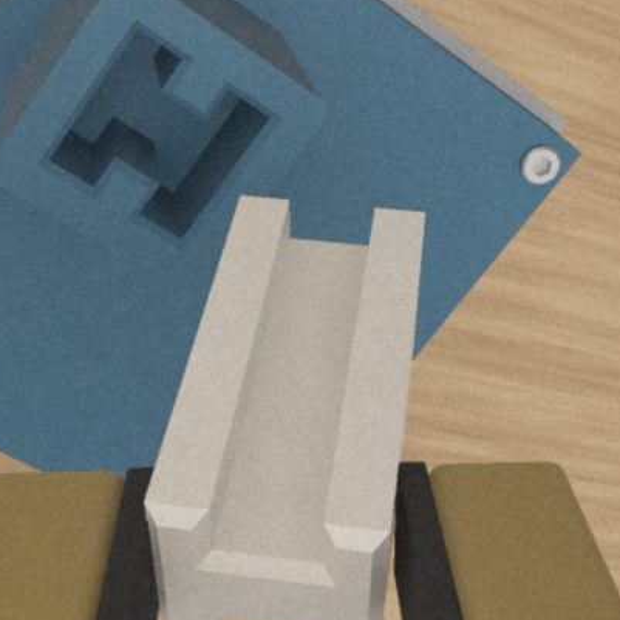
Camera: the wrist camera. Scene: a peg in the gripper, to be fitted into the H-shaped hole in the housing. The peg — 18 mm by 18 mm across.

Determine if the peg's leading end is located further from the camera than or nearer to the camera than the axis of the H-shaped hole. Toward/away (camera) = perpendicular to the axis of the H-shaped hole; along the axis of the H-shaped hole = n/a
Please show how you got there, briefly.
Tip at (331, 267), H-shaped hole at (160, 141)
Gap along the axis ≈ 30.8 mm
Pushed straight in, it lands at (286, 165)
Its miss has a component of 59.6 px further from the camera
Scale that way ≈ 7.58 px/mm
Offset = 59.6 / 7.58 = 7.9 mm
=> further

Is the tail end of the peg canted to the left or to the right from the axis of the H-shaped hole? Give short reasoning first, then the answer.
Tip at (331, 267)
30 mm back along its center line: (285, 501)
If it were straight, that would be at (403, 426)
The difference has a component of 133.5 px to the left
At about 12.4 px/mm, that's 133.5 / 12.4 = 10.8 mm
Its tail end leans asin(10.8 / 30) = 21° that way, so its tip points to the right
=> left

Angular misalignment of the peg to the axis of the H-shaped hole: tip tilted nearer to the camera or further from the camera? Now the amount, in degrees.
11 degrees nearer

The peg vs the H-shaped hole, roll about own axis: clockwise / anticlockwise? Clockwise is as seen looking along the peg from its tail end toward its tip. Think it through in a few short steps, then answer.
Across its tip, its midline runs from (256, 259) to (408, 274)
Matched to the H-shaped hole, that would run from (270, 225) to (390, 307)
So it's rolled about 37° anticlockwise
=> anticlockwise

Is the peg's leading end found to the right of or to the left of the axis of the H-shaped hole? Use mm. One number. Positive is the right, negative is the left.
14.0

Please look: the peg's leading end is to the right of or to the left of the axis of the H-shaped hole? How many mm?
14.0 mm right

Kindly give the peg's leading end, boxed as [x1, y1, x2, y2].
[254, 200, 413, 328]

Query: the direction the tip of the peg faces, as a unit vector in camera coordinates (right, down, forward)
[0.14, -0.63, 0.76]

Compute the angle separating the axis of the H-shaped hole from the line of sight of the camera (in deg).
19

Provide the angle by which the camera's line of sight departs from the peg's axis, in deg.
41
